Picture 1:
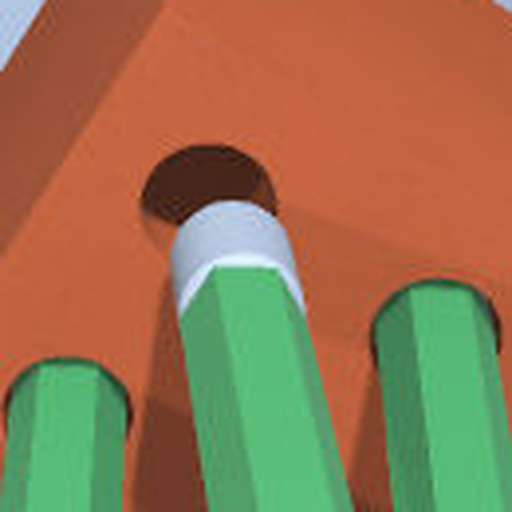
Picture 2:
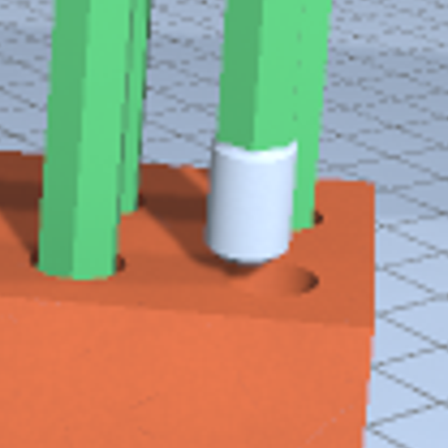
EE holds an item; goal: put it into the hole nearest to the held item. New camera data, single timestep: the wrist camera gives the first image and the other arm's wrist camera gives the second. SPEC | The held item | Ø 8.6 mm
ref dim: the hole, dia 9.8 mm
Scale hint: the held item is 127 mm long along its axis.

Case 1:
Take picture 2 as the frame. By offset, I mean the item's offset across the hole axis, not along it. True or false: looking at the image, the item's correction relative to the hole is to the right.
True
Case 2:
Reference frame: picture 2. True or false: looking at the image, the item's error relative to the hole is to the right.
False
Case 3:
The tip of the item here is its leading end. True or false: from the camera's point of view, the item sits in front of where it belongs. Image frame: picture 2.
False
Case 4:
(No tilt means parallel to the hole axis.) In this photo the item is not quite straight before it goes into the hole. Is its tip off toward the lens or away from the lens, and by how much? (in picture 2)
Away from the lens, 6°
